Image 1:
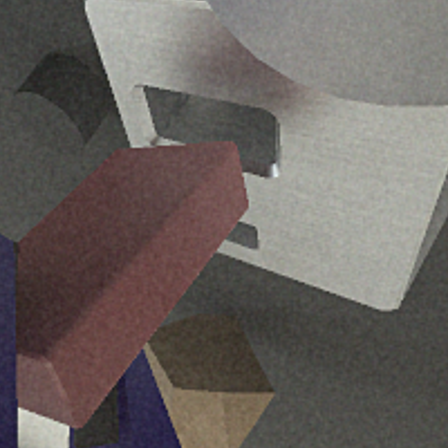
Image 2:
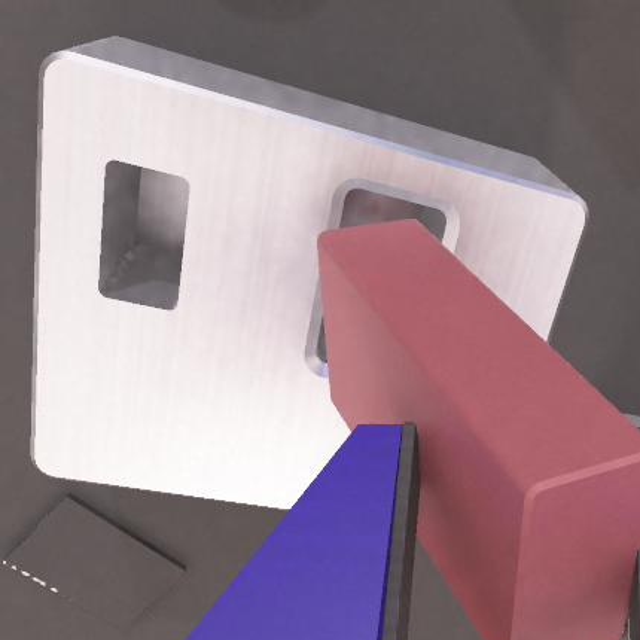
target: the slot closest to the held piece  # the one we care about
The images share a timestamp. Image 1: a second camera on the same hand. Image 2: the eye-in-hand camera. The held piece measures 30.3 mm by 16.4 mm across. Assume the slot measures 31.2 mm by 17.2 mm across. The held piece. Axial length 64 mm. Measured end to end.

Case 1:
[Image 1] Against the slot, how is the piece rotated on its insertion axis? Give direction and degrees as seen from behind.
Anticlockwise 16°
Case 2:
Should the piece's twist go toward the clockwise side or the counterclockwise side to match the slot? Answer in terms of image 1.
clockwise
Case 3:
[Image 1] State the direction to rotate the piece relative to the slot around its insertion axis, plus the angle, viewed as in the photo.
clockwise, 16°
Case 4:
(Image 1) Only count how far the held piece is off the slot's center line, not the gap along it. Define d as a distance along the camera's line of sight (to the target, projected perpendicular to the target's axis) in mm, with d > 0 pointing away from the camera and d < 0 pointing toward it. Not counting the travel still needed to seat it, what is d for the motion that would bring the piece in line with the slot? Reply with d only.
-1.4
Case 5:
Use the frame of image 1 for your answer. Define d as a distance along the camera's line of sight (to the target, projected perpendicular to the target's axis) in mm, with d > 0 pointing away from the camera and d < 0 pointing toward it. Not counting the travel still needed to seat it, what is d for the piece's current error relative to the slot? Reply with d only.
1.4
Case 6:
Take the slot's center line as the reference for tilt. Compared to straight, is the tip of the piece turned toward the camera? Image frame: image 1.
No
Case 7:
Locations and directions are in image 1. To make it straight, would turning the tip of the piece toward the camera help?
Yes
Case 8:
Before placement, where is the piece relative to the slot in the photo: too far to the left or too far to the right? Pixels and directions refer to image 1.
It's too far to the right.
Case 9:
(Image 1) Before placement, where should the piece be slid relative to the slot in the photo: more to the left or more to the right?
It should be slid more to the left.
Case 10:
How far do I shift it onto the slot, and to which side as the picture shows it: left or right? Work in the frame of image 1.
1.1 mm to the left
